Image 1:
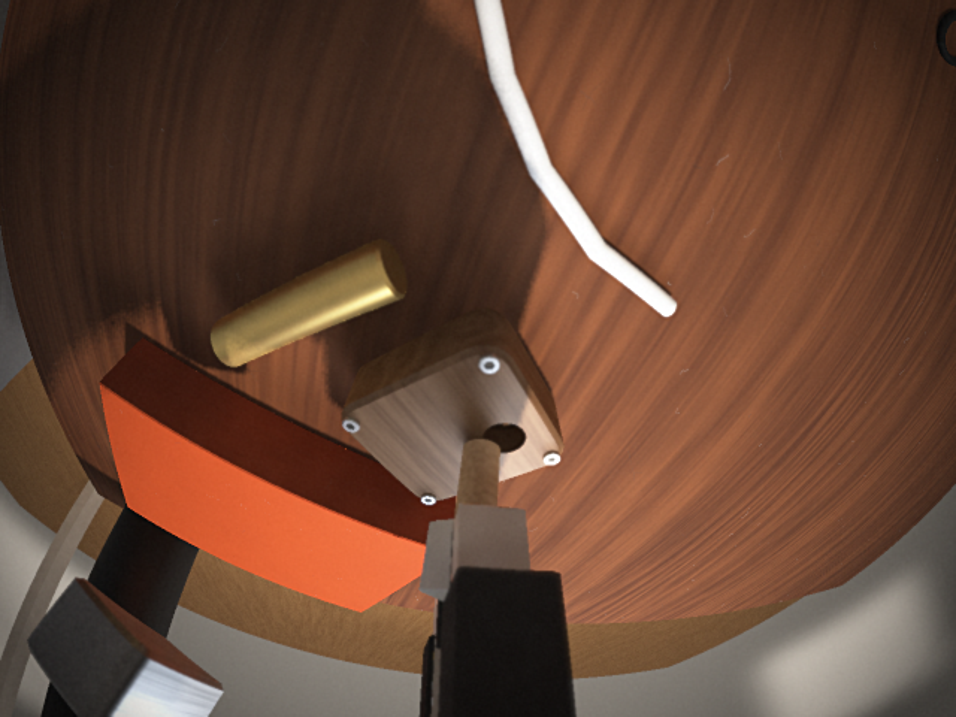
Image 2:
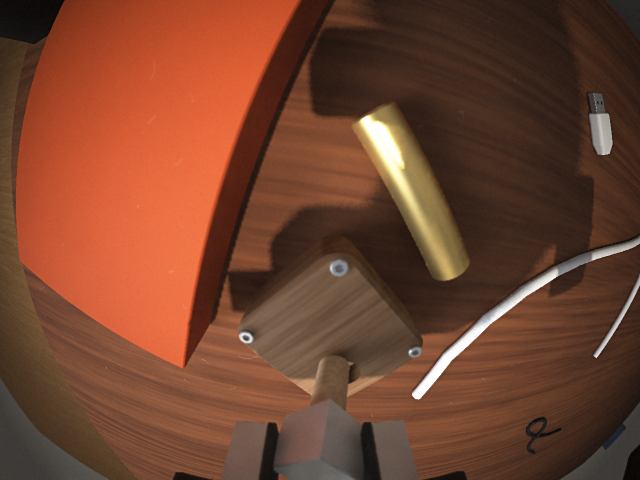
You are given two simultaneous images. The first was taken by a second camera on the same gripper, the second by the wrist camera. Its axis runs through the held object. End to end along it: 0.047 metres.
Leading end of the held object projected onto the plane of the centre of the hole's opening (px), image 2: (333, 363)
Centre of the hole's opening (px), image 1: (504, 438)
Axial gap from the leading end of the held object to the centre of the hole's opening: 2.0 mm
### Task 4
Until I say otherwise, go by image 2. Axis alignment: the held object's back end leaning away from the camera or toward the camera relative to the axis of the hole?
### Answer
Toward
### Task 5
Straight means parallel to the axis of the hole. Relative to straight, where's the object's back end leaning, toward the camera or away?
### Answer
It's leaning toward the camera.
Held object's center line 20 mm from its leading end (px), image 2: (328, 405)
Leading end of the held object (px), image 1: (481, 450)
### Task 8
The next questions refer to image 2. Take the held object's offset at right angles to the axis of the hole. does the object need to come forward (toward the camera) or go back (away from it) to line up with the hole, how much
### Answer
back, 6.7 mm
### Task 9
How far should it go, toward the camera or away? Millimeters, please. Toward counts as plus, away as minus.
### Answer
-6.7 mm
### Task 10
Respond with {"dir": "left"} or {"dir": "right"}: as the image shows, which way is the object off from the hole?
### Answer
{"dir": "left"}
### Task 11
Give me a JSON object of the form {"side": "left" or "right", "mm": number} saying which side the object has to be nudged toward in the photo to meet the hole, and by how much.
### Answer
{"side": "right", "mm": 3.7}
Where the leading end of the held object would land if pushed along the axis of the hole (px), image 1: (481, 445)
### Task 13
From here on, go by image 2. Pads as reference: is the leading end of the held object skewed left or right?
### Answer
Right
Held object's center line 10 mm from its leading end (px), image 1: (479, 477)
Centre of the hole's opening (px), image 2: (344, 373)
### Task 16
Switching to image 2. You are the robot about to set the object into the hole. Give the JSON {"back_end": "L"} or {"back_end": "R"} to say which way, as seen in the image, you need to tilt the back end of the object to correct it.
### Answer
{"back_end": "R"}
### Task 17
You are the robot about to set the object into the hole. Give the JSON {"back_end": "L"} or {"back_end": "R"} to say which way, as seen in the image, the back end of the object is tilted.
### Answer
{"back_end": "L"}
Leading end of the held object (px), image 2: (334, 366)
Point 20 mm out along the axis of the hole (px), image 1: (507, 490)
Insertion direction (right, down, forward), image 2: [0.00, -0.30, 0.96]
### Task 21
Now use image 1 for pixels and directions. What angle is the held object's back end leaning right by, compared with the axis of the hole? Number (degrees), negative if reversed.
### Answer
-4.6
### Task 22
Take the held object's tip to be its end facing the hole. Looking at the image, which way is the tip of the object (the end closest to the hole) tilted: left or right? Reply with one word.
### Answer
right
